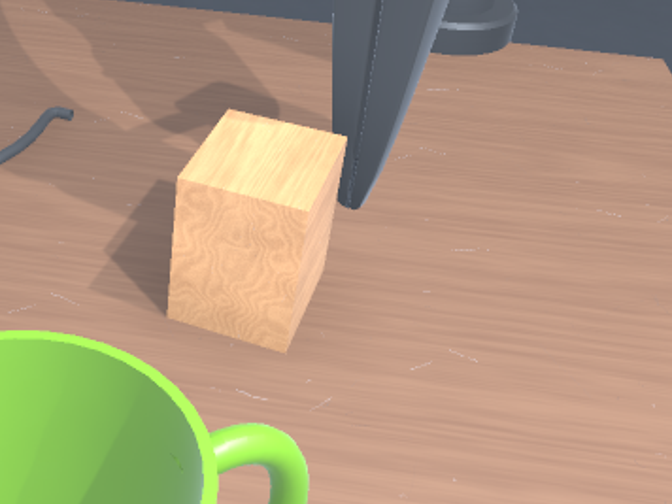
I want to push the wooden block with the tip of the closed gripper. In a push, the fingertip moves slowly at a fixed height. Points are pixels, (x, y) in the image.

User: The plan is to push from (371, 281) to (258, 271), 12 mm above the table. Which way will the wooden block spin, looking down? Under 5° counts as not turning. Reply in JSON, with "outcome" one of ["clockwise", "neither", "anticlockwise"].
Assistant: {"outcome": "neither"}
